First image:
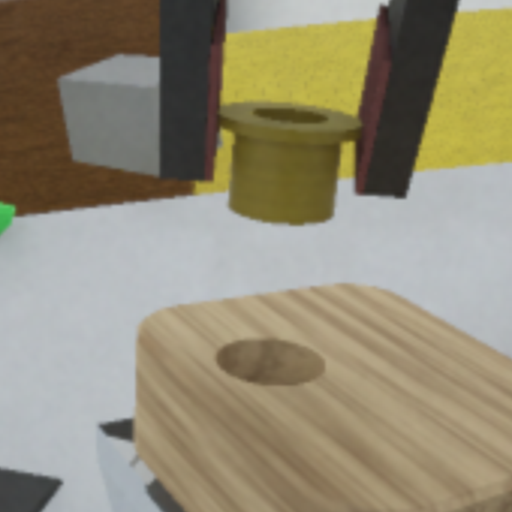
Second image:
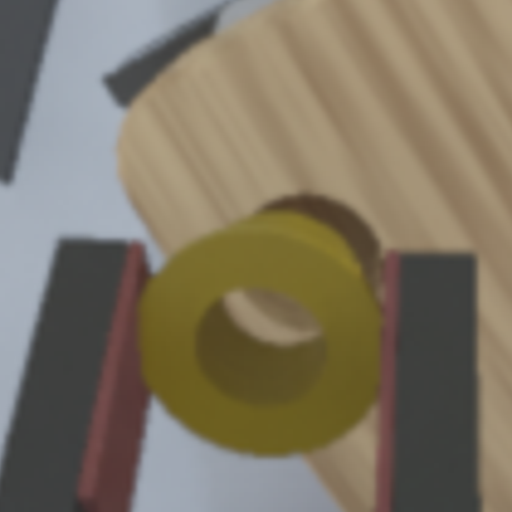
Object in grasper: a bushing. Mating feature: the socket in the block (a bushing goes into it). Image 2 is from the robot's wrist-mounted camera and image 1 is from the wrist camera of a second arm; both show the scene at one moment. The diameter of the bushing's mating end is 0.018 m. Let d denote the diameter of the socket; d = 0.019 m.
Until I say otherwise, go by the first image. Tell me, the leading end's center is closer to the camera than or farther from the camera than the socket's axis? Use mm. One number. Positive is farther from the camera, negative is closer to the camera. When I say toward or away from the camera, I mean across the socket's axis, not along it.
6.1
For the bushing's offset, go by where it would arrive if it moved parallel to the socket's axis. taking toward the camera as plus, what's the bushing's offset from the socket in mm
-6.1 mm
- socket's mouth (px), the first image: (270, 361)
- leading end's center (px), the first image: (281, 209)
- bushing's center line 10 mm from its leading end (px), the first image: (286, 151)
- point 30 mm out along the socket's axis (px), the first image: (286, 191)
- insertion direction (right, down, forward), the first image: [-0.11, 0.94, 0.33]
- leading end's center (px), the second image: (280, 290)
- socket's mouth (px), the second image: (308, 264)
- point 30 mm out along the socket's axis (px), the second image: (279, 359)
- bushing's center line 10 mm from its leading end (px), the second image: (268, 325)
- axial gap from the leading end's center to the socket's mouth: 25.2 mm
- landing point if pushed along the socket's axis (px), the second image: (305, 218)
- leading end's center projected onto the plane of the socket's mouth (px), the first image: (268, 346)
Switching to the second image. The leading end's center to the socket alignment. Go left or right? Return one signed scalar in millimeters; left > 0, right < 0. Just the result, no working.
-2.1
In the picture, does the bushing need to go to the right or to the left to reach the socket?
It needs to go to the right.
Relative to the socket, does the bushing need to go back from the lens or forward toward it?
Back from the lens, 5.8 mm.
